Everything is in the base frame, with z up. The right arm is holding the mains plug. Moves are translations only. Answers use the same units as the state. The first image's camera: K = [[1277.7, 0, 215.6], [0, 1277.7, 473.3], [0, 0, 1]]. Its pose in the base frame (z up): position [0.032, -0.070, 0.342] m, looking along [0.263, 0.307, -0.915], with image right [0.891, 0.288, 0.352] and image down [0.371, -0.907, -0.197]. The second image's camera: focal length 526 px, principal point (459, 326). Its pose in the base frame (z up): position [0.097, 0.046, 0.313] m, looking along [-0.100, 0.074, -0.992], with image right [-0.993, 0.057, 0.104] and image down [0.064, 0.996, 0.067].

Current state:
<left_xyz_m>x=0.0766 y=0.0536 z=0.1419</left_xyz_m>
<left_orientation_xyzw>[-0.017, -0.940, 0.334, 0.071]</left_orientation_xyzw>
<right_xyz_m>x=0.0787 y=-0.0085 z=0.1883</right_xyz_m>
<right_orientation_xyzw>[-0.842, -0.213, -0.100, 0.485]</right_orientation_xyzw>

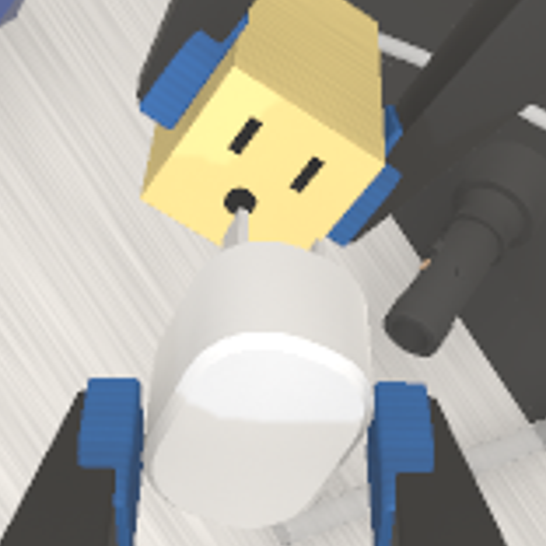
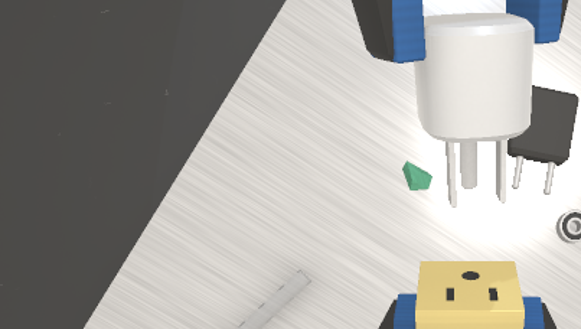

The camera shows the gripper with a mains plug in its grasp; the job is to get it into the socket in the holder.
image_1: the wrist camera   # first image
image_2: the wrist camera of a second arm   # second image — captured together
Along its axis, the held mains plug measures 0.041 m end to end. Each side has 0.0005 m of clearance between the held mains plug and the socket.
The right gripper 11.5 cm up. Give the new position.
x=0.0787 y=-0.0085 z=0.3033
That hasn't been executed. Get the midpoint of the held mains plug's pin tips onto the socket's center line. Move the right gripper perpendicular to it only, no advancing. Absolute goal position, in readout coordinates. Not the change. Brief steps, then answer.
Now at x=0.0787 y=-0.0085 z=0.1883
Move by x=-0.0003 y=-0.0010 z=-0.0017
x: 0.0787 - 0.0003 = 0.0784
y: -0.0085 - 0.0010 = -0.0095
z: 0.1883 - 0.0017 = 0.1866
Answer: x=0.0784 y=-0.0095 z=0.1866
